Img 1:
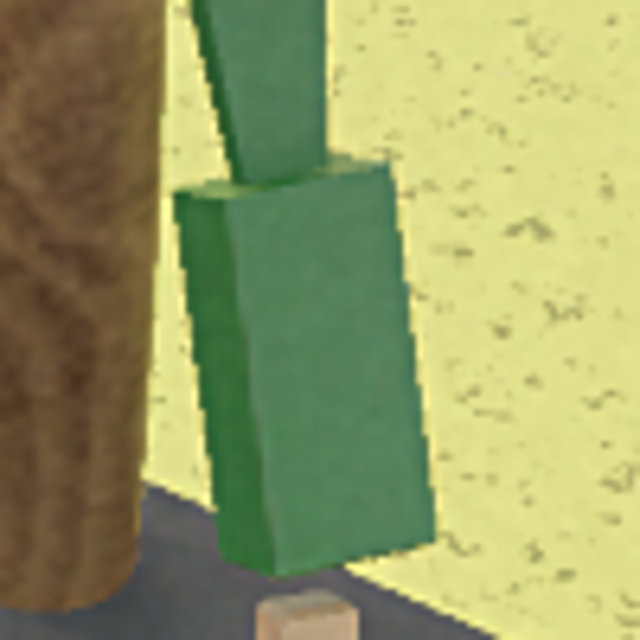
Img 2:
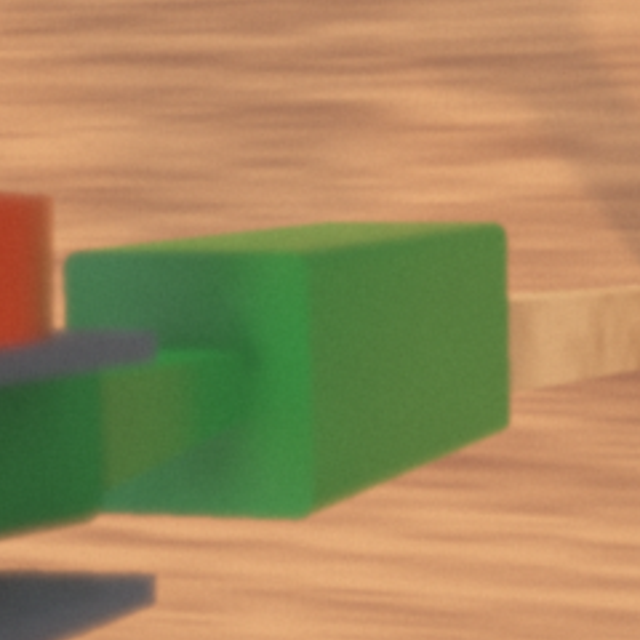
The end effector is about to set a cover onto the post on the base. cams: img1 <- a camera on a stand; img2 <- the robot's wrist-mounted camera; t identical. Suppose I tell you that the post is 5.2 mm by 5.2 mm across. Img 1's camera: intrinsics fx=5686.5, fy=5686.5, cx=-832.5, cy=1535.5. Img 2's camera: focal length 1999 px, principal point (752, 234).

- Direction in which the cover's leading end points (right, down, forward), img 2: [0.23, -0.06, 0.97]
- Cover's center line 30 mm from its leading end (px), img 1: (269, 91)
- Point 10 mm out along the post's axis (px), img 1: (297, 450)
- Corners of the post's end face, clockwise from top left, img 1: (266, 599), (323, 590), (344, 601), (287, 610)
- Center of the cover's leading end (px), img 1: (329, 552)
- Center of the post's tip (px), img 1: (305, 600)
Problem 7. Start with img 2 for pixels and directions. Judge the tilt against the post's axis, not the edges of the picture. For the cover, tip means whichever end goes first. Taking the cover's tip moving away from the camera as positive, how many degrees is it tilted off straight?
3°
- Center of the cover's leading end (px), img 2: (411, 326)
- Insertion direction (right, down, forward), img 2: [0.28, 0.00, 0.96]
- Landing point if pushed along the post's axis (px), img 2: (437, 323)
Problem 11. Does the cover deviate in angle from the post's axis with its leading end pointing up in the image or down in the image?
Up
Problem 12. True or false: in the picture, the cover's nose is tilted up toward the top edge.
True
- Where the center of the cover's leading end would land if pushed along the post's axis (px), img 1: (331, 601)
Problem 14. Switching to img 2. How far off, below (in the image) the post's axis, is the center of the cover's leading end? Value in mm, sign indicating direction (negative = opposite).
-1
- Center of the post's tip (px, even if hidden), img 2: (459, 347)
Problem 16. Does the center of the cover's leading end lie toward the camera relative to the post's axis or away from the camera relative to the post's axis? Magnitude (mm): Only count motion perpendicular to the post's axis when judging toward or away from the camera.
Away, 1 mm
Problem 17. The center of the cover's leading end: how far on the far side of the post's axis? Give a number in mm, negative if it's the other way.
1
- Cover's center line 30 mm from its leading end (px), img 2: (119, 401)
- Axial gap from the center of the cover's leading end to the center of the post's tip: 3 mm
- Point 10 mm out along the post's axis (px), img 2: (376, 358)
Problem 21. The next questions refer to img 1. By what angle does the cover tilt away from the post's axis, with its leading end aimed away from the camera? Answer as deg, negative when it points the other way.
-2
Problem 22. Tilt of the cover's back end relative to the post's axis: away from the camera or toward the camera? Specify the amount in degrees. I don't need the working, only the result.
Away, 2 degrees
